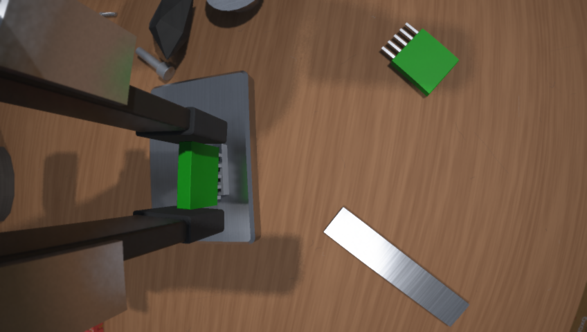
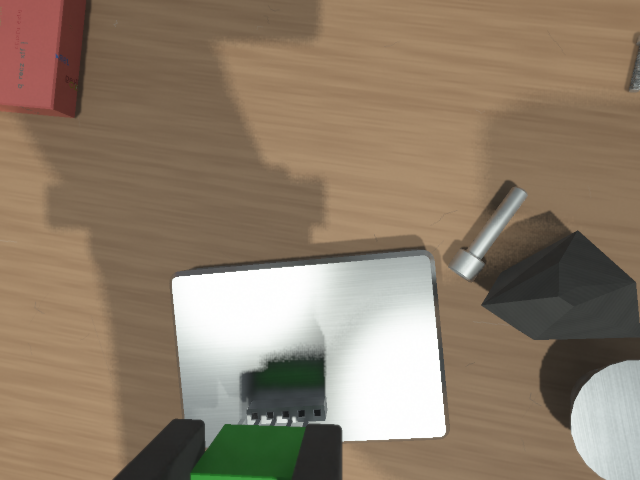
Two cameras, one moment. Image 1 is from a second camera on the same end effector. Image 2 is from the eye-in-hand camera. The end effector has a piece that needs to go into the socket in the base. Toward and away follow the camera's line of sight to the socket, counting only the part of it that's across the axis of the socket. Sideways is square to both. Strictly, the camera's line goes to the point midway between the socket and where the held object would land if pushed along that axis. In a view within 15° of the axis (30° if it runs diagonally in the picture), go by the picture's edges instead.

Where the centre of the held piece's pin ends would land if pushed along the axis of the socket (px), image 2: (275, 420)
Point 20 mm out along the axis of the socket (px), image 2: (272, 447)
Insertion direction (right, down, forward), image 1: [0.21, 0.03, 0.98]
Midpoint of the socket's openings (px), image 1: (217, 169)

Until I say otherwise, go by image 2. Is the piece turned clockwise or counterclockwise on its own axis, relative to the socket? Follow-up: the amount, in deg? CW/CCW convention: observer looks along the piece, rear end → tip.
Clockwise, 5 deg
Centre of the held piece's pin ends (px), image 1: (220, 176)
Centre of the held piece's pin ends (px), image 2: (274, 422)

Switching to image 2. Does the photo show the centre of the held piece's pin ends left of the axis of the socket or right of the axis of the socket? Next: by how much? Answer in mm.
Left, 2 mm

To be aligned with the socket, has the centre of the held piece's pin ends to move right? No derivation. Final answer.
Yes
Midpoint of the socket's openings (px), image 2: (285, 414)
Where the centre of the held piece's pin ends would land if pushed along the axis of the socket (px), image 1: (221, 176)

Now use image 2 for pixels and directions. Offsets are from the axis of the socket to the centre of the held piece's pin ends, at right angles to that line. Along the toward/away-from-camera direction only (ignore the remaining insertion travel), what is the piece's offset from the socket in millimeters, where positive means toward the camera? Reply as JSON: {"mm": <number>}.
{"mm": -3}
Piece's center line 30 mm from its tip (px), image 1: (189, 175)

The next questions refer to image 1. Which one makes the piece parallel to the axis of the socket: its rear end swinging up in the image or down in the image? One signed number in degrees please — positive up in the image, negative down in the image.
0

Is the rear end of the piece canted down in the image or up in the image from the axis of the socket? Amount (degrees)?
0 deg

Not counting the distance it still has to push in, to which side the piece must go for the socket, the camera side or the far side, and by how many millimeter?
To the far side, 2 mm.

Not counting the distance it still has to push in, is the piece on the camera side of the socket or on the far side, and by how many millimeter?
On the camera side, 2 mm.
